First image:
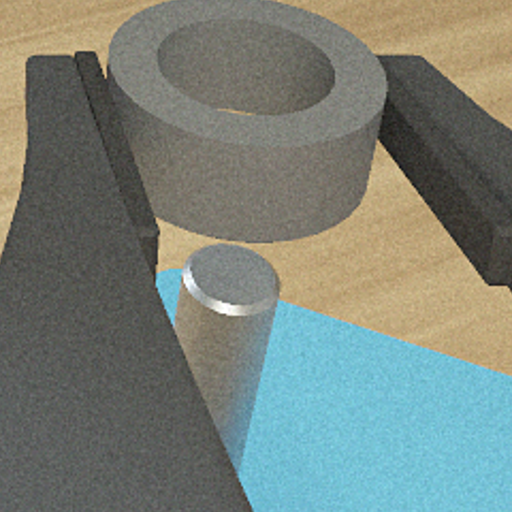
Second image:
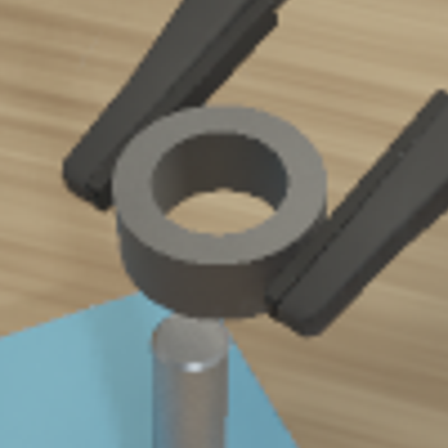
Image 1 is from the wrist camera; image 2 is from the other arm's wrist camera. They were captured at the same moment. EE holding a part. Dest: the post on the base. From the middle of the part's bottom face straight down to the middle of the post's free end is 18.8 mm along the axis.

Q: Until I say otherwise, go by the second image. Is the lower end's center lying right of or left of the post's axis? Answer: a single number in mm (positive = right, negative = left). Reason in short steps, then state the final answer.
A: Lower end at (222, 240), post at (190, 337)
Gap along the axis ≈ 18.8 mm
Pushed straight on, it lands at (220, 339)
Its miss has a component of 29.8 px right
Scale that way ≈ 7.59 px/mm
Offset = 29.8 / 7.59 = 3.9 mm
Final answer: +3.9
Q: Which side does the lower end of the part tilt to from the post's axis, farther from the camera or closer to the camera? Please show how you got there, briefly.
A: If it were straight, the part would be seen about 44° from end-on
It's seen about 40° from end-on
Its rear end leans 44 - 40 = 4° closer to the camera, so its lower end points farther from the camera
Final answer: farther
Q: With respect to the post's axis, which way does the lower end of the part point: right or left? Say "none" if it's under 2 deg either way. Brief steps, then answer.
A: Lower end at (222, 240)
10 mm back along its center line: (219, 187)
If it were straight, that would be at (223, 183)
The difference has a component of 3.9 px left
At about 8.34 px/mm, that's 3.9 / 8.34 = 0.5 mm
Its rear end leans asin(0.5 / 10) = 3° that way, so its lower end points right
Final answer: right
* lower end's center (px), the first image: (231, 157)
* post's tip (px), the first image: (232, 273)
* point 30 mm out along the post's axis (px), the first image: (275, 53)
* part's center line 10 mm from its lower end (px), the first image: (243, 73)
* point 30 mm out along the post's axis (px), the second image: (191, 175)
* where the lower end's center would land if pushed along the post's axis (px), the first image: (207, 290)
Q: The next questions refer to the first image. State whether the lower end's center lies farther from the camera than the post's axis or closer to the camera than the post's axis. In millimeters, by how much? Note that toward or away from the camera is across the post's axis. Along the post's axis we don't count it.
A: closer, 3.2 mm
